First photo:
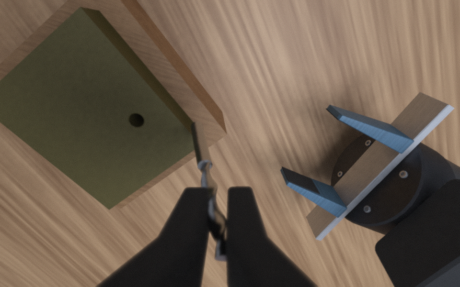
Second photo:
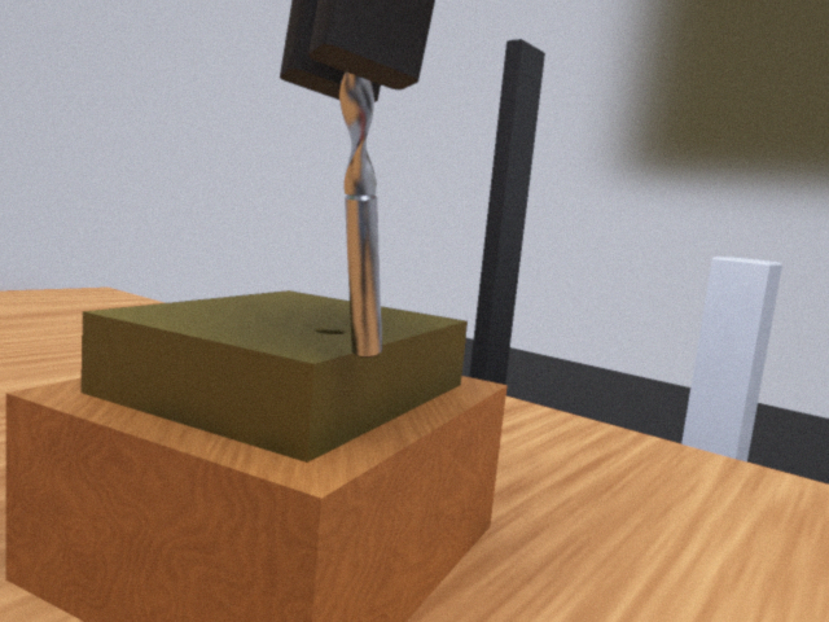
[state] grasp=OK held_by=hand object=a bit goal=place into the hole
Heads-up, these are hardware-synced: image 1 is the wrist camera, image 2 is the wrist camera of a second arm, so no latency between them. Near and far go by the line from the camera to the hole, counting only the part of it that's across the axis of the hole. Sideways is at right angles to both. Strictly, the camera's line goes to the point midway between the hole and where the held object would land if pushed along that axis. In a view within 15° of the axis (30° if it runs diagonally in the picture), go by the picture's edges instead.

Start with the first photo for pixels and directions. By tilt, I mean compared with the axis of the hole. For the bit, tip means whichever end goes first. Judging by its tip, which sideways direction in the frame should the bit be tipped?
Right

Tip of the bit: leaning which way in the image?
Left

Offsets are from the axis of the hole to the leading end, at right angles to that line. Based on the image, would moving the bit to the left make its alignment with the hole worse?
No

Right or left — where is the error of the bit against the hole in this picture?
Right

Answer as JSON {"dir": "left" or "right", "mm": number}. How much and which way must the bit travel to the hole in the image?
{"dir": "left", "mm": 30}

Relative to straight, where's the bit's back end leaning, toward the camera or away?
It's leaning away from the camera.
